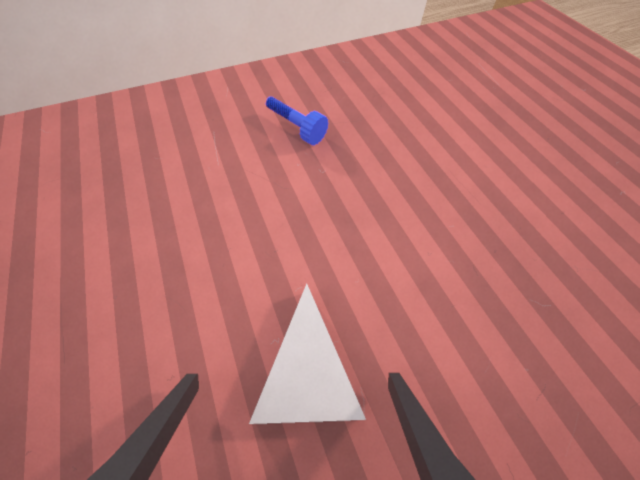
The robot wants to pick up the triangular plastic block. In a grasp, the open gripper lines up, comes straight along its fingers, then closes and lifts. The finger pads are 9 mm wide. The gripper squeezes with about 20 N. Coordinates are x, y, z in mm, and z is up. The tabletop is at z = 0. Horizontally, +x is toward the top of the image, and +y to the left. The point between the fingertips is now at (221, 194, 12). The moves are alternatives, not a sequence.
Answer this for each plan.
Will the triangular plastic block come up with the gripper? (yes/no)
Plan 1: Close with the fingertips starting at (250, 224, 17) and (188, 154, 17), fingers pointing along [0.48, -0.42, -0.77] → no
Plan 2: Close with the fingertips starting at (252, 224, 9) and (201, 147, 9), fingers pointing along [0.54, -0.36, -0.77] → yes
